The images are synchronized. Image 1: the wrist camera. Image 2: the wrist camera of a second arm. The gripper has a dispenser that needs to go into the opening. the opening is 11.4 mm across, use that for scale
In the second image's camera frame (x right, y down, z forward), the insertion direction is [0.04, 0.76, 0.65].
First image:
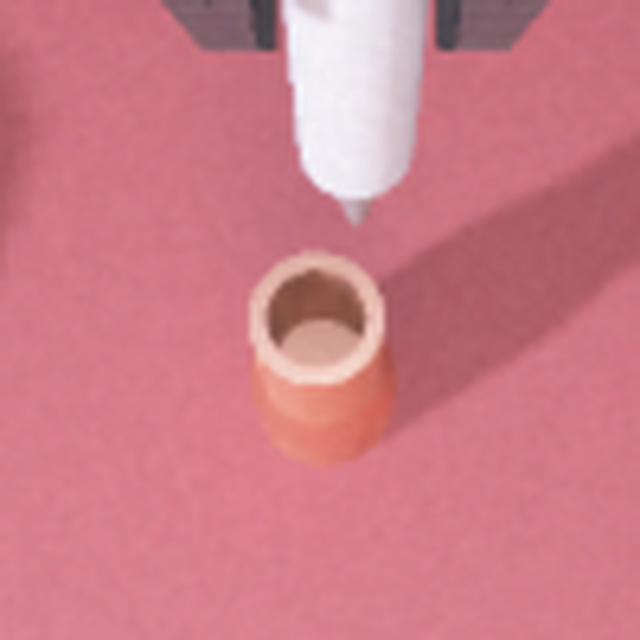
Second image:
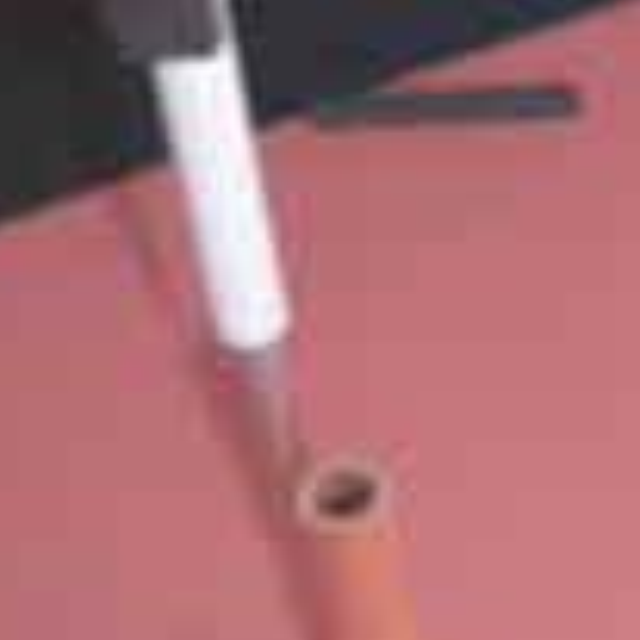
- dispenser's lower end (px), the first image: [357, 219]
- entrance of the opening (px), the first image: [316, 318]
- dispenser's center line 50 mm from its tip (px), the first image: [356, 97]
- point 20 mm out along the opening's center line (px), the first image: [312, 284]
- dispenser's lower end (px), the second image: [283, 463]
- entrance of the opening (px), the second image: [342, 494]
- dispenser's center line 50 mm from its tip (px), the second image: [231, 241]
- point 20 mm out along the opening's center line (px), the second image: [325, 412]
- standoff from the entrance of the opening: 1.3 mm
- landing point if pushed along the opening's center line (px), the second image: [284, 468]
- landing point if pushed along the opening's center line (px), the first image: [357, 221]

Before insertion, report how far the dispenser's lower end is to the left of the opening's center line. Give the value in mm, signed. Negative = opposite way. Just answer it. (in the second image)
8.6

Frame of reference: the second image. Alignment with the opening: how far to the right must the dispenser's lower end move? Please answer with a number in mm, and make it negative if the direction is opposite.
8.6

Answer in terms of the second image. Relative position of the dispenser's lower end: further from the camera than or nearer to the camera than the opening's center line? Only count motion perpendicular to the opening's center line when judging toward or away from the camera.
further

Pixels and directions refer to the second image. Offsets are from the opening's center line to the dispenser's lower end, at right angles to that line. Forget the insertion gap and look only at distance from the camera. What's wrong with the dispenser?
Too far from the camera.
